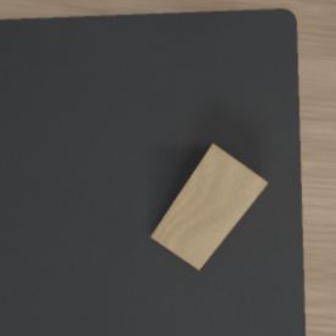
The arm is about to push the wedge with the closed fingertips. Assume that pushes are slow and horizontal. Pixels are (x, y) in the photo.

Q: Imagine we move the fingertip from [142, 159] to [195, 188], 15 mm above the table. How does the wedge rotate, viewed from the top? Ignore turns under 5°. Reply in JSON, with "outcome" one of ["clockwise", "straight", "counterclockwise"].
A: {"outcome": "straight"}
